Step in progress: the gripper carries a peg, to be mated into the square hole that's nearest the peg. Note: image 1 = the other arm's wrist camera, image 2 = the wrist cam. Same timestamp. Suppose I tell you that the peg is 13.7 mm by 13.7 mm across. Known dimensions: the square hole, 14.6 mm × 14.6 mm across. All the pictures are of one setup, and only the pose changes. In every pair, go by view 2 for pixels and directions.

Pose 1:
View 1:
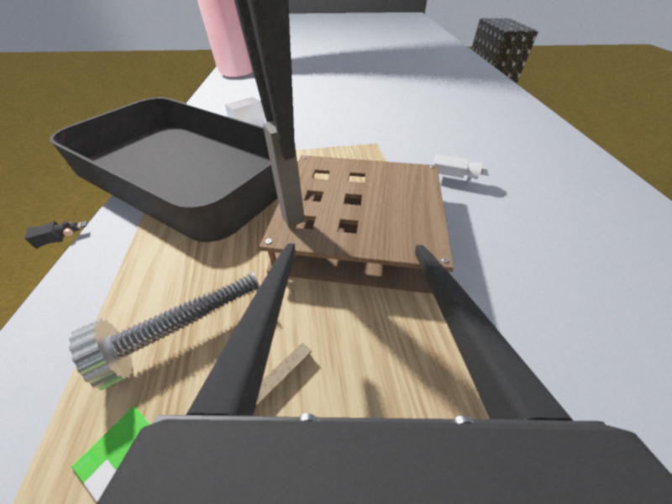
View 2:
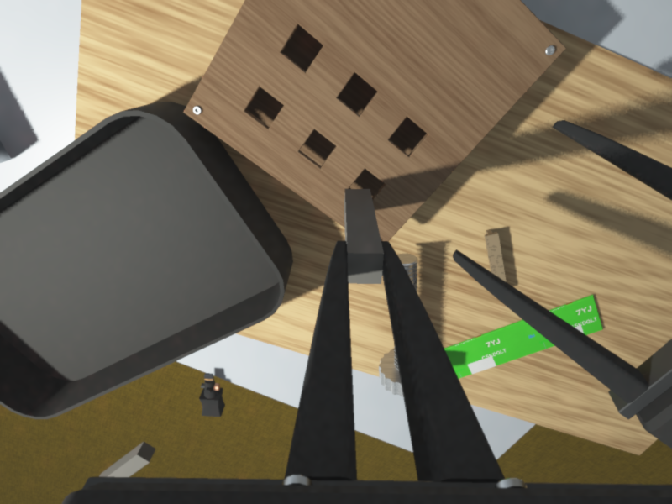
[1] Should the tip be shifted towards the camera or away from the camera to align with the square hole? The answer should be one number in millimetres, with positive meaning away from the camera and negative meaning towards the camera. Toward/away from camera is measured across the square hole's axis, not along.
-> -7.0
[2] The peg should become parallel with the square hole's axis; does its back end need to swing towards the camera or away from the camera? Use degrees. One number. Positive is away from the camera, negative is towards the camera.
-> -1
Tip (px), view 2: (357, 200)
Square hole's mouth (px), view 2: (367, 186)
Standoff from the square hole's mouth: 1.7 mm

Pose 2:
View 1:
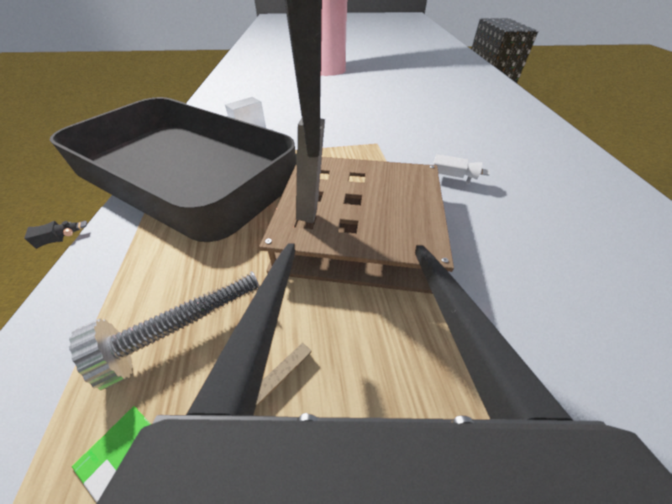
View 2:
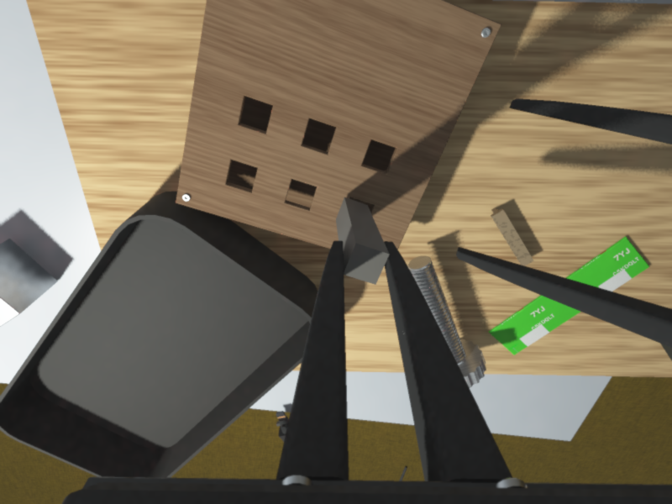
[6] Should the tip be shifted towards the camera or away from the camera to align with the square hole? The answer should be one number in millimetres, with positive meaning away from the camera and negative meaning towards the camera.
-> 1.8
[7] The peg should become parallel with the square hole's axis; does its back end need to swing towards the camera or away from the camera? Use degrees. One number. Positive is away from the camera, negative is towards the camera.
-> 6
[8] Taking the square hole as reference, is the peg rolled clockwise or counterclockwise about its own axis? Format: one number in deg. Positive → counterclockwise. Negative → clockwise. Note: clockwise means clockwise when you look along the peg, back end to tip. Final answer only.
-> -2
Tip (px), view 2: (351, 212)
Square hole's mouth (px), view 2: (357, 212)
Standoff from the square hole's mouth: 3.0 mm

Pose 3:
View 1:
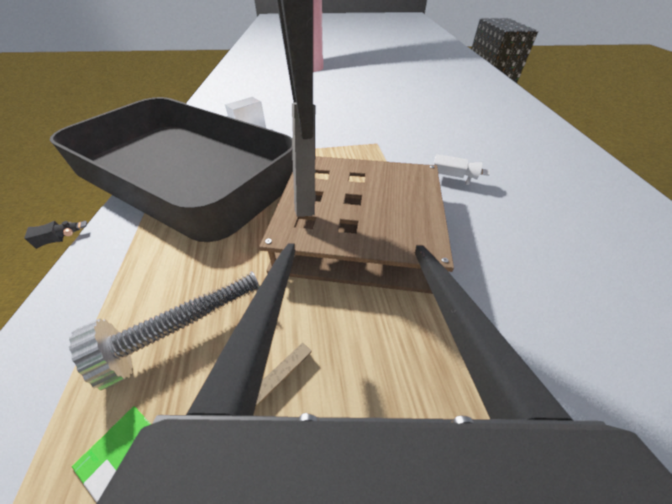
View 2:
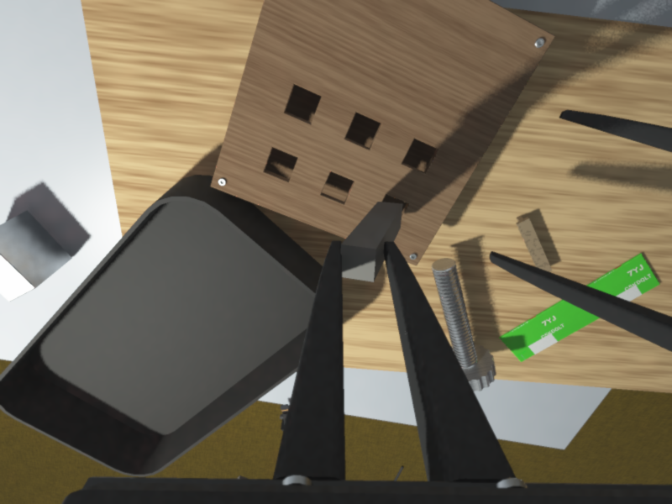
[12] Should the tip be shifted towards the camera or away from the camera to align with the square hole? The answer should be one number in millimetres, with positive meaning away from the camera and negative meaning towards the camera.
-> 1.1
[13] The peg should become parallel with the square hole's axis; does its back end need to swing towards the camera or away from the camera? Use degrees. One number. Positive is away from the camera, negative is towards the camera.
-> 12
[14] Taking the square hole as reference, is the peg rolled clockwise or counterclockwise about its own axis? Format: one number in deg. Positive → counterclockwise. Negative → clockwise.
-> 22
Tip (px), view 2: (389, 214)
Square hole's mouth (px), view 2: (391, 210)
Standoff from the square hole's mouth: 7.4 mm

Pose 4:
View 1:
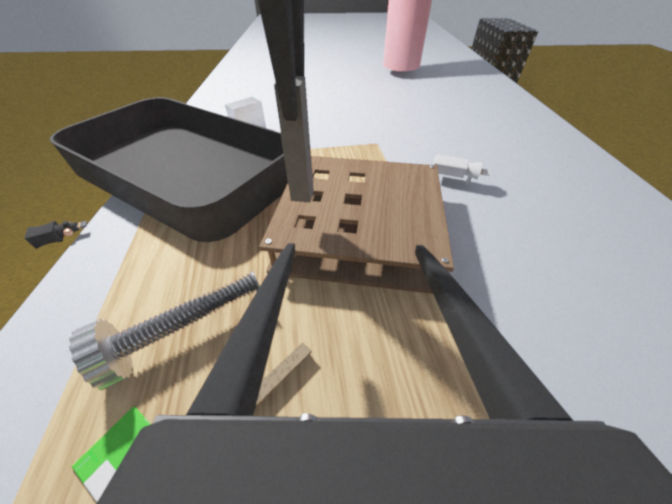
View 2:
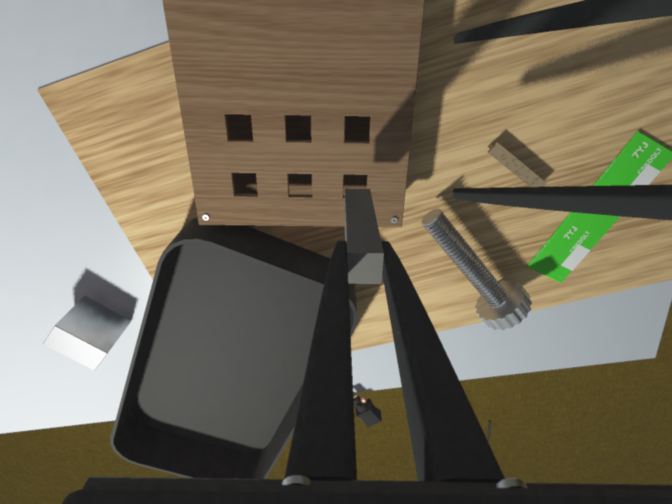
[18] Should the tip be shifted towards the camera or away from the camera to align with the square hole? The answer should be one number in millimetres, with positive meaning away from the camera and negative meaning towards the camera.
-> 0.0
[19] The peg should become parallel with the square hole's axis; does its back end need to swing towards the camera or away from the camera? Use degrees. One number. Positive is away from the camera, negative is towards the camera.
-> 0
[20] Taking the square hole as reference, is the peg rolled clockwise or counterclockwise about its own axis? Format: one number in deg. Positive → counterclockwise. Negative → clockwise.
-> 0
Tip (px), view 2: (357, 200)
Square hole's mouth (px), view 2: (355, 186)
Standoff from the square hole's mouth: 24.4 mm
